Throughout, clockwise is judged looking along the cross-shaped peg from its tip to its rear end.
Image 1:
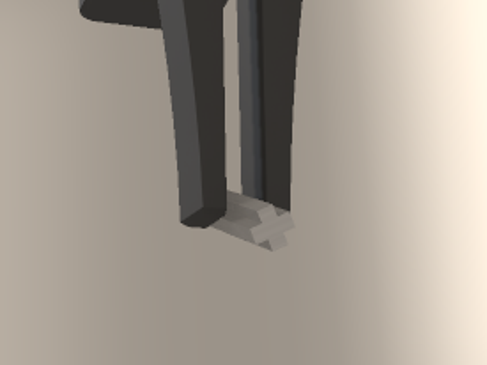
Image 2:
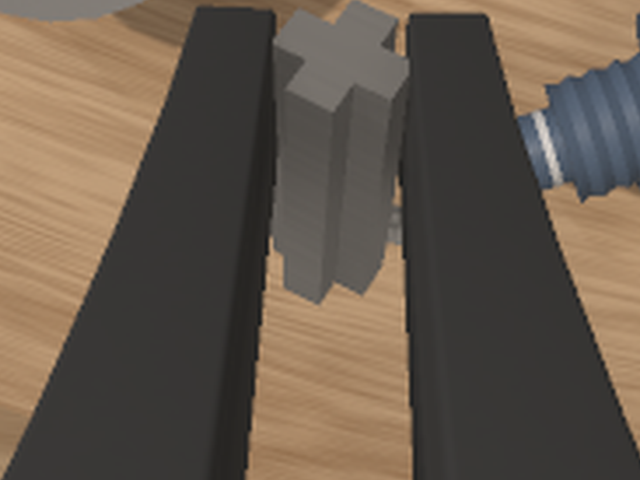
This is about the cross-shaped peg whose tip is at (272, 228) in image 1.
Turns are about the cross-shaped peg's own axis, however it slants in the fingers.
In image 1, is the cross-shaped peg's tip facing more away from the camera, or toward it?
Toward

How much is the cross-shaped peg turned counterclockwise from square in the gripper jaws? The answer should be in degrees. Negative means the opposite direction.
28
